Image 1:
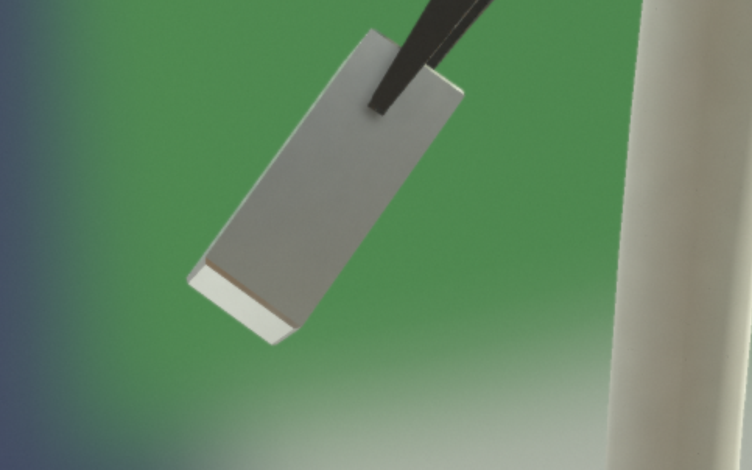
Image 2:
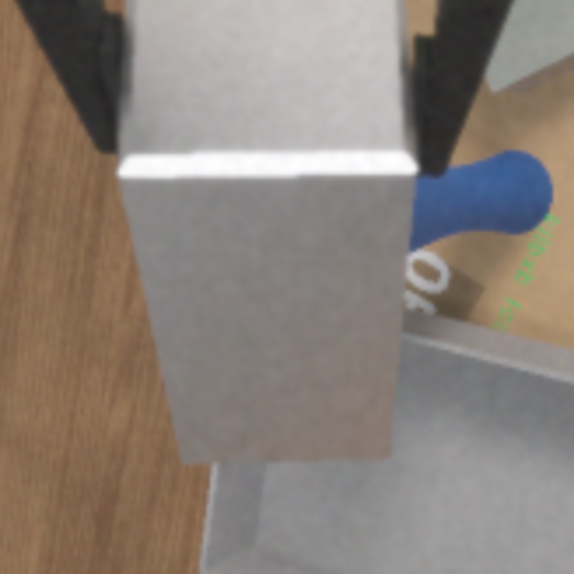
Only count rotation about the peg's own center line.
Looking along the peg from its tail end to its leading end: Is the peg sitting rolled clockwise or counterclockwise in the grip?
Counterclockwise
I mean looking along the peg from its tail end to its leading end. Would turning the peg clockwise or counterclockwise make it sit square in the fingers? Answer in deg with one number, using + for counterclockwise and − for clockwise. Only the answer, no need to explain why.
-6.1
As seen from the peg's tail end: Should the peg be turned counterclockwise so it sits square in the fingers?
No
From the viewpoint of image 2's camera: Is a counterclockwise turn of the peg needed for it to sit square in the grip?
No
